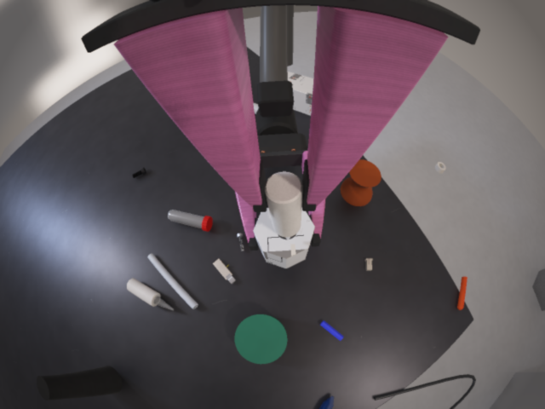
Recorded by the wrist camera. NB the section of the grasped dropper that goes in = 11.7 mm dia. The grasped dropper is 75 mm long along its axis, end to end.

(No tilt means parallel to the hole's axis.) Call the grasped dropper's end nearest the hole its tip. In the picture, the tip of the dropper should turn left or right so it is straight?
left

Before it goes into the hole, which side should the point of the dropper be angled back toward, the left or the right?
It should be angled back toward the left.

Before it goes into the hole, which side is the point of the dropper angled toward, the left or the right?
It's angled toward the right.

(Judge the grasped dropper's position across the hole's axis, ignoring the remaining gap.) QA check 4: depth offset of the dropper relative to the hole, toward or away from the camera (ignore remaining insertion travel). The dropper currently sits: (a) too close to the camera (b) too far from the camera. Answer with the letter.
a

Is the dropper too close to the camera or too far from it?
Too close

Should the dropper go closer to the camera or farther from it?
Farther
